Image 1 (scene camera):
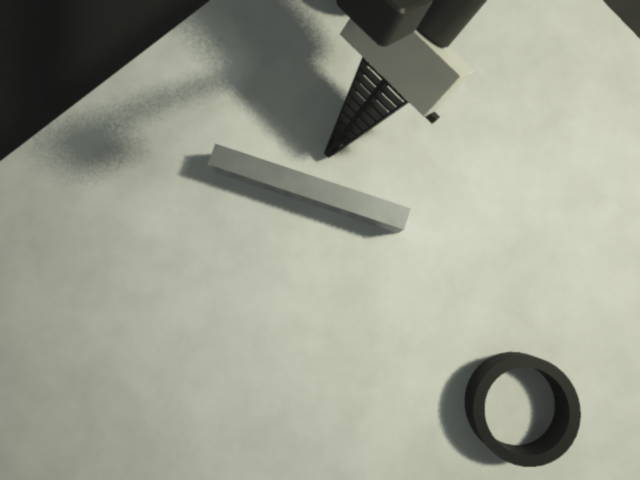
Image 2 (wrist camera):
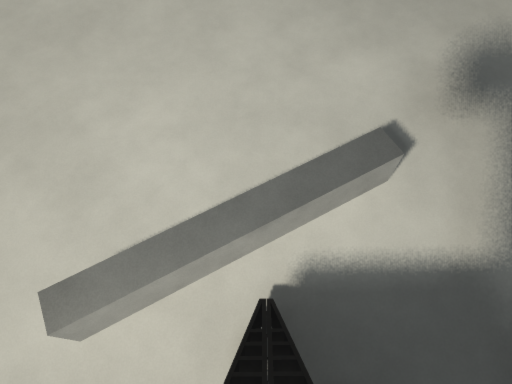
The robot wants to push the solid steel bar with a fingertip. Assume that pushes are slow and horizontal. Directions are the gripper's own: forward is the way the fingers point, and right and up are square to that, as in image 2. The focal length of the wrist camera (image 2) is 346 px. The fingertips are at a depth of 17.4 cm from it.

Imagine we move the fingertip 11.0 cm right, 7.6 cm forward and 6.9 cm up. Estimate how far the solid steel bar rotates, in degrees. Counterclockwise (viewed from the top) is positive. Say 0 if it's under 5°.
0

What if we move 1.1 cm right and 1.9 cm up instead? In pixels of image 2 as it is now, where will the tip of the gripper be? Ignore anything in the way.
[288, 277]
